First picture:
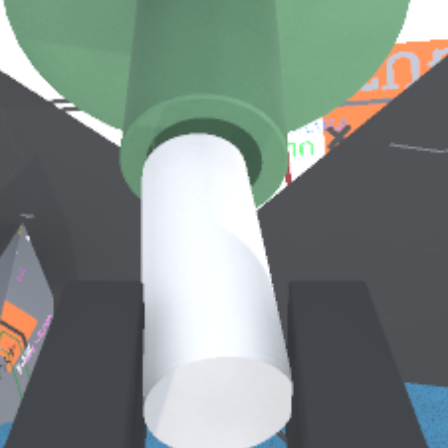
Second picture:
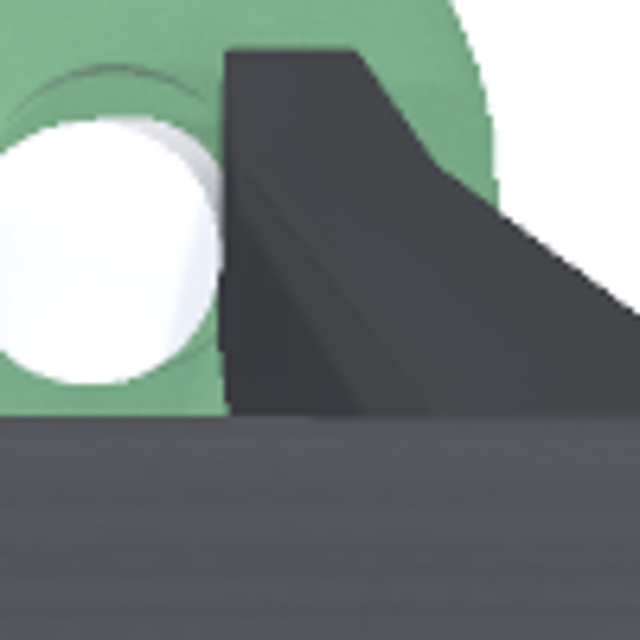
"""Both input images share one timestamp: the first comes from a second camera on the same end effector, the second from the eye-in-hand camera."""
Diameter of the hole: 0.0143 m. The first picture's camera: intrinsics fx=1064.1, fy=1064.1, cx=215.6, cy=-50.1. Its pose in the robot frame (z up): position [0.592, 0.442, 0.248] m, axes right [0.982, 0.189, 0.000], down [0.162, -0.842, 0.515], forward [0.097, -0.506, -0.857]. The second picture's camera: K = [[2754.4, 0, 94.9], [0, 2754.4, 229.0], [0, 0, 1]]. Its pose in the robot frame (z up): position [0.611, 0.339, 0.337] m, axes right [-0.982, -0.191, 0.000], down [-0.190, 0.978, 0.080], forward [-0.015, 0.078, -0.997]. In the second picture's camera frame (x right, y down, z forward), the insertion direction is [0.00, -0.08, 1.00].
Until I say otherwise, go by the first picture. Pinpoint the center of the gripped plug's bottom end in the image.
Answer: (194, 173)

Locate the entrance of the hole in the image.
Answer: (204, 162)

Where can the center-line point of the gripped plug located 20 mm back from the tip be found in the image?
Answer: (208, 302)

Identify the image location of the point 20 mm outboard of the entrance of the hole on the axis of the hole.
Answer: (202, 290)

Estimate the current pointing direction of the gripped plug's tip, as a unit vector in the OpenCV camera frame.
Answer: [-0.09, -0.51, 0.85]

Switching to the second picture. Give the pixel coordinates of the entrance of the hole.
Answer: (117, 226)

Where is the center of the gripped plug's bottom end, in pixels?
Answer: (135, 211)

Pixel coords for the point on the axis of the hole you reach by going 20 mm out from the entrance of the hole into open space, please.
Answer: (119, 252)

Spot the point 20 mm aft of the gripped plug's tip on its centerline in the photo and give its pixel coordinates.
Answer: (108, 235)

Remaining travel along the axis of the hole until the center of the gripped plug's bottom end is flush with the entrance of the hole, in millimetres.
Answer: 0.8 mm

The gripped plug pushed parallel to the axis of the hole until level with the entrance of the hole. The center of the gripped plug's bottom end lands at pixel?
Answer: (134, 210)

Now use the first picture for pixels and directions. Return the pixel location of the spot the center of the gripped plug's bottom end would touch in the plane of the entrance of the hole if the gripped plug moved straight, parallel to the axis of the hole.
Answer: (194, 169)

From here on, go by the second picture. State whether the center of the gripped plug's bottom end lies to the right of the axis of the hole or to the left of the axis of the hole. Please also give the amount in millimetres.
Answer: Right, 1.2 mm

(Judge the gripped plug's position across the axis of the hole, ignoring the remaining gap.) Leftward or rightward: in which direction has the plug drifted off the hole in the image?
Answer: Rightward

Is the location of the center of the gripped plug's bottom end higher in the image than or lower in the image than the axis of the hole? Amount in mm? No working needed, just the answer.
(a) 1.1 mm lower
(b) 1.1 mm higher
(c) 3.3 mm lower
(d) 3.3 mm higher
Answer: b

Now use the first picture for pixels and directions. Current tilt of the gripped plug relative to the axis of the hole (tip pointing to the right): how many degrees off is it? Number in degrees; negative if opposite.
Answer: -5

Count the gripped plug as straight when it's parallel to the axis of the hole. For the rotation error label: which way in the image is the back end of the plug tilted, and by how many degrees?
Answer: Right, 5°

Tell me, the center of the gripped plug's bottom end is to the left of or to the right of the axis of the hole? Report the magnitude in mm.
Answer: Left, 1.2 mm
